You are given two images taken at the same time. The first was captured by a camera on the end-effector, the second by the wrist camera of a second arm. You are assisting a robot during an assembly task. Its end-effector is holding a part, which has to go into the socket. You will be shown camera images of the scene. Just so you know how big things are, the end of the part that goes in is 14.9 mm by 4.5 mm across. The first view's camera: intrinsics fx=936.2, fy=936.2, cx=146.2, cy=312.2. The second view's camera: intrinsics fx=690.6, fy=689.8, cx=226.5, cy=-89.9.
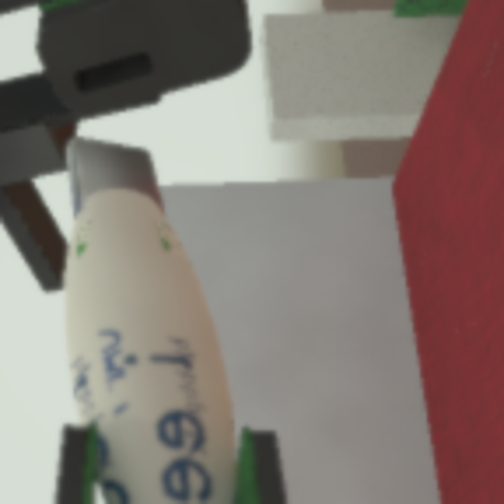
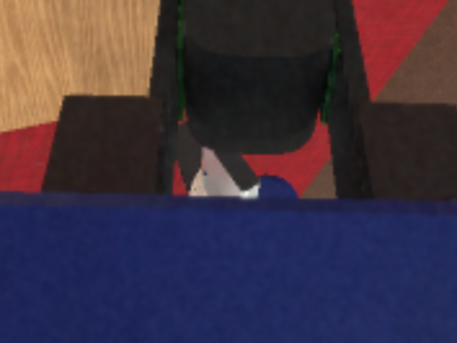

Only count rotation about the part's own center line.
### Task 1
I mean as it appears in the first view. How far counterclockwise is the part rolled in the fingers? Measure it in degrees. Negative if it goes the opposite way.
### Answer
-16

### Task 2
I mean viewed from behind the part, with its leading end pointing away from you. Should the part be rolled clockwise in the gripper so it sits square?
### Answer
No

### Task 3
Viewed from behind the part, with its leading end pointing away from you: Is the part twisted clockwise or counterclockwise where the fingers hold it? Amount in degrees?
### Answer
Clockwise, 16°

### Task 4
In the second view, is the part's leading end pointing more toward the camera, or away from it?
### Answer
Toward

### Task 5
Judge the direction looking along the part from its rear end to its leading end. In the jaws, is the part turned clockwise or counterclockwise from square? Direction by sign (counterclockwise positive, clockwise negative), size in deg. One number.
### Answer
-16
